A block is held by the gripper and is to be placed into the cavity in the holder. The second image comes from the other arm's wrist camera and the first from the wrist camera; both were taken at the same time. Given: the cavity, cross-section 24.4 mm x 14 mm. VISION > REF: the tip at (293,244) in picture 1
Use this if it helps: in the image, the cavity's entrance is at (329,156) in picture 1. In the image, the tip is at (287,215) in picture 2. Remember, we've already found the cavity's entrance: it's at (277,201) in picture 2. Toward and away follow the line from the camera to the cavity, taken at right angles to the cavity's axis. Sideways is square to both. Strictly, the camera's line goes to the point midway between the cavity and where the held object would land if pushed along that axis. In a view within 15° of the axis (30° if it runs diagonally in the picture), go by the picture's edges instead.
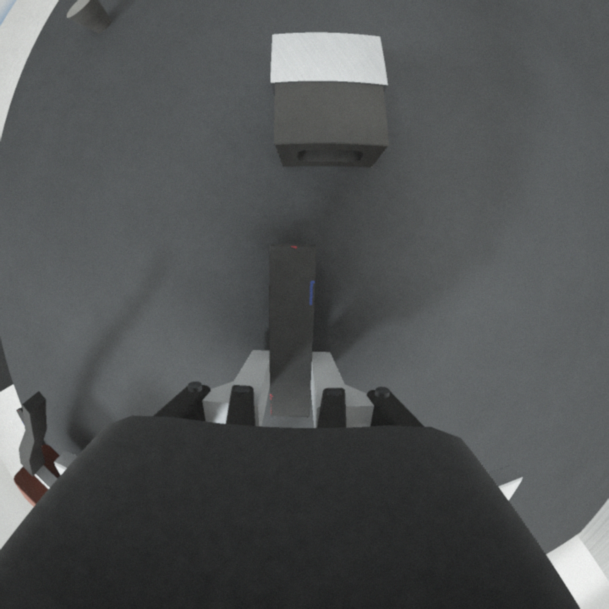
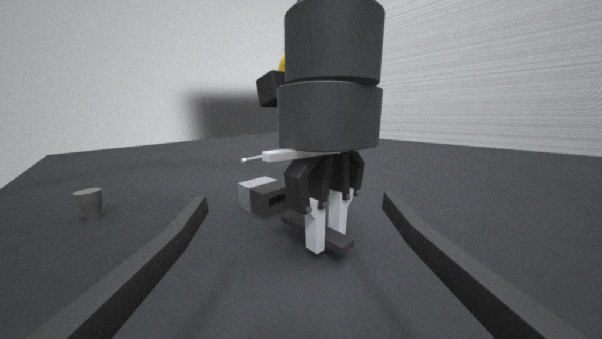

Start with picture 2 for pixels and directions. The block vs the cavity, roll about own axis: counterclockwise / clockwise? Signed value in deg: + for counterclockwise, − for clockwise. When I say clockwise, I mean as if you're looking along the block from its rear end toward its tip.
-3

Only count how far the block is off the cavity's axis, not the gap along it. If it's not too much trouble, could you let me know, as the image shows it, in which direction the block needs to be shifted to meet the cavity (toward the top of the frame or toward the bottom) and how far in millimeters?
Toward the top of the frame, 9.3 mm

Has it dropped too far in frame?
Yes

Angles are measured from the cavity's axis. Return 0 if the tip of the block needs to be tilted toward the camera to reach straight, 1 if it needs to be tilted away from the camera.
0

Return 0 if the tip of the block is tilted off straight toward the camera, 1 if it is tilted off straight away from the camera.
1

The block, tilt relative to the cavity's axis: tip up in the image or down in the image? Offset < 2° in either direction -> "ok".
ok

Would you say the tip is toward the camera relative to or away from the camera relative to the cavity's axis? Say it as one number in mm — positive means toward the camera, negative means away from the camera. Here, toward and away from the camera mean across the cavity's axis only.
10.8
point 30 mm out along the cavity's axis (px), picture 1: (331,233)
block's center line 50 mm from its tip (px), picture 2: (324,235)
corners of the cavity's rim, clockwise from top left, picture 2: (268,198), (285,192), (286,203), (269,210)
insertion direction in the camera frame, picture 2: [-0.69, -0.16, 0.71]
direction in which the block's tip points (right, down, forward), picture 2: [-0.66, -0.17, 0.73]
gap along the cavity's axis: 34.1 mm
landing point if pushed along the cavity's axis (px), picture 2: (267,206)
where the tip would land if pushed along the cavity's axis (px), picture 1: (292,157)
